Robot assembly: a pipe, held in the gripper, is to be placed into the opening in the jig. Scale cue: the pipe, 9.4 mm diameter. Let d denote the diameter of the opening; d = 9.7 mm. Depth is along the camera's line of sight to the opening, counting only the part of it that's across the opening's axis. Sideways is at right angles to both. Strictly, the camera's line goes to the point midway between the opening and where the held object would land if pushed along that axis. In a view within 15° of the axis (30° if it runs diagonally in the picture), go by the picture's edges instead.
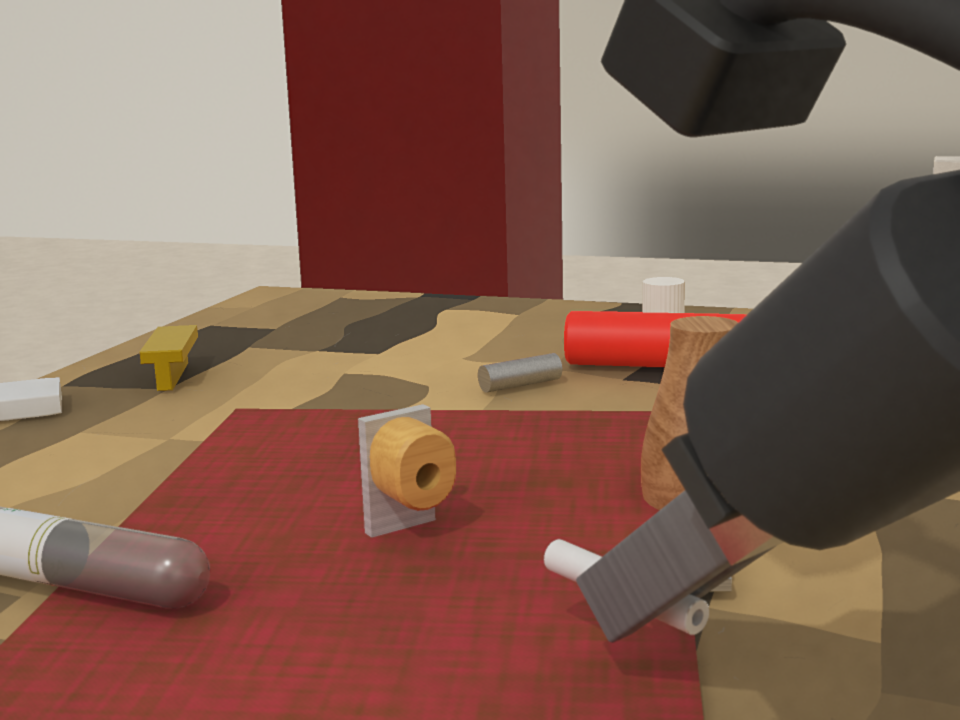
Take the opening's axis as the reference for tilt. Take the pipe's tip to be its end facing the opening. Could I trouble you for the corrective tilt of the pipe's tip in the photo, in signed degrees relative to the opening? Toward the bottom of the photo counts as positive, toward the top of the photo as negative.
-4°

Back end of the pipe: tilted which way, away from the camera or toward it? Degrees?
Away from the camera, 5°

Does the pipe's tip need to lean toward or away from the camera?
It needs to lean away from the camera.

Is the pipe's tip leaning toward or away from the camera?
It's leaning toward the camera.

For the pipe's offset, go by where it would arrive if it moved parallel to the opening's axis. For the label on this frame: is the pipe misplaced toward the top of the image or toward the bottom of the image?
Bottom

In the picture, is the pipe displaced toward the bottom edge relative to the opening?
Yes
